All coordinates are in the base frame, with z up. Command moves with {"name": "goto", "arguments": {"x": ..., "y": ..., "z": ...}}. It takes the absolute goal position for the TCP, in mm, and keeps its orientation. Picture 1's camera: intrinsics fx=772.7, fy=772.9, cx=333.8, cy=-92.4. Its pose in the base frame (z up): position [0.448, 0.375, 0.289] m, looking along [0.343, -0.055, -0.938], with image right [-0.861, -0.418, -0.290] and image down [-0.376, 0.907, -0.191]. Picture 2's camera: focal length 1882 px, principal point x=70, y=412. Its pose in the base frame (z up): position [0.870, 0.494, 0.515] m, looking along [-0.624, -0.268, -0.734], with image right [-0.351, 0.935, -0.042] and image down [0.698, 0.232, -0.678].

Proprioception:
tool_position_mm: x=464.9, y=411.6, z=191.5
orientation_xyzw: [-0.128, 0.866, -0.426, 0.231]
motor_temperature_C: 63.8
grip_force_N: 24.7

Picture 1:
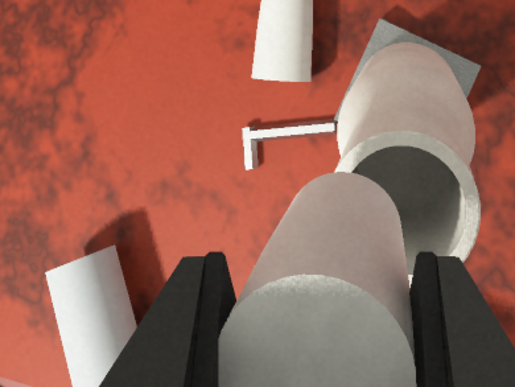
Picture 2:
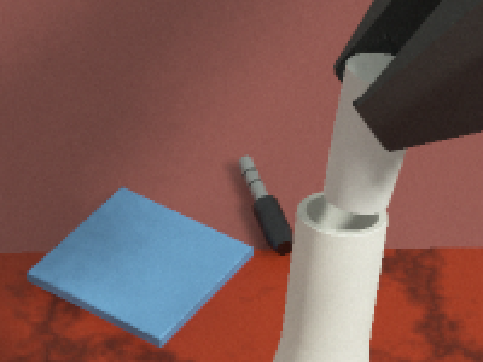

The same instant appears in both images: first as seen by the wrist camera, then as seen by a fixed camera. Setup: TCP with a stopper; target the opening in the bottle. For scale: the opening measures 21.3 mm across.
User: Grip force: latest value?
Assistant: 24.7 N
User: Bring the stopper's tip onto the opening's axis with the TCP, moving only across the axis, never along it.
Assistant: {"name": "goto", "arguments": {"x": 456.9, "y": 407.0, "z": 189.7}}
